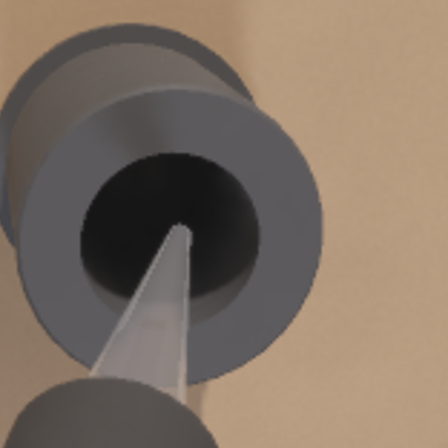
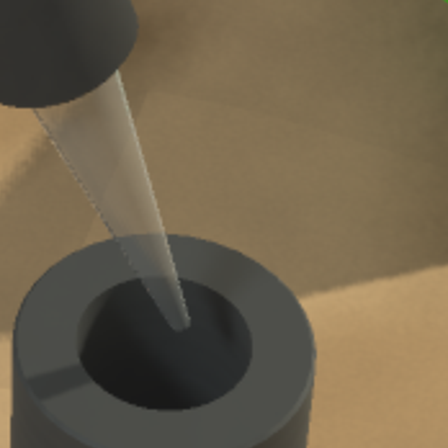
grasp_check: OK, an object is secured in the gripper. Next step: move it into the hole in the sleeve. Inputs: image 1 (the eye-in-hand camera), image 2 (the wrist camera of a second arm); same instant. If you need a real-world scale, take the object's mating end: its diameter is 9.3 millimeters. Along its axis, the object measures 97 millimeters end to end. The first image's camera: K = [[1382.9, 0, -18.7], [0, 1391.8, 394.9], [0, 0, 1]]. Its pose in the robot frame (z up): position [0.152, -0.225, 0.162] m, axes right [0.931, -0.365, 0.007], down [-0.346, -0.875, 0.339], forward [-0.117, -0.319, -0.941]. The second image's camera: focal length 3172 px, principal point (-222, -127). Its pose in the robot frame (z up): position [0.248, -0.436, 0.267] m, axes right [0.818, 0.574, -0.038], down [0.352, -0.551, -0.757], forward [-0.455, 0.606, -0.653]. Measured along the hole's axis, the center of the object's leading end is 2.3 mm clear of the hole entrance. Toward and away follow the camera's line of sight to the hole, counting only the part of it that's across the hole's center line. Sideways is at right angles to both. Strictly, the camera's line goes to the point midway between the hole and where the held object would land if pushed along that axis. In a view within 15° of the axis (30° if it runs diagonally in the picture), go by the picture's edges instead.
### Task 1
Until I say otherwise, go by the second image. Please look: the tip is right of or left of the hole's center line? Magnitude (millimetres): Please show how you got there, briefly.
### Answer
Tip at (180, 323), hole at (163, 342)
Gap along the axis ≈ 2.3 mm
Pushed straight in, it lands at (179, 339)
Its miss has a component of 15.0 px right
Scale that way ≈ 10.76 px/mm
Offset = 15.0 / 10.76 = 1.4 mm
=> 1.4 mm right
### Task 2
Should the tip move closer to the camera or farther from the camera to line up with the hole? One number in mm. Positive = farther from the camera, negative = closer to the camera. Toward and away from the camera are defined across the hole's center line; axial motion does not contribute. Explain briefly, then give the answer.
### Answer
The second image: tip at (180, 323), hole at (163, 342)
The first image: tip at (180, 233), hole at (169, 242)
Let g be the gap along the axis, d the offset away from the second image's camera, and s the offset to the right in the second image
s ≈ 1.4 mm
In the second image it looks 1.8 mm out along the axis: 0.66 g + 0.76 d = 1.8
In the first image it looks -0.2 mm out along the axis: 0.27 g - 0.92 d - 0.28 s = -0.2
Solving: g = 2.2 mm, d = 0.4 mm
=> -0.4
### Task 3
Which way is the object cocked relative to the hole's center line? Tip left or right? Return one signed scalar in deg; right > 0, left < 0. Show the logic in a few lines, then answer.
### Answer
Tip at (180, 323)
30 mm back along its center line: (76, 94)
If it were straight, that would be at (195, 94)
The difference has a component of 119.3 px left
At about 11.49 px/mm, that's 119.3 / 11.49 = 10.4 mm
Its tail end leans asin(10.4 / 30) = 20° that way, so its tip points right
=> 20
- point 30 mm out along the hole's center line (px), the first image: (226, 343)
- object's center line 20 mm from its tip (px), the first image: (147, 350)
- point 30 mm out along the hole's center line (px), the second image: (178, 115)
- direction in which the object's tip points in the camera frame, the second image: [0.37, 0.75, 0.55]
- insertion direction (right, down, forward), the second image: [0.04, 0.76, 0.65]
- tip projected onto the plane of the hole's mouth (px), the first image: (176, 228)
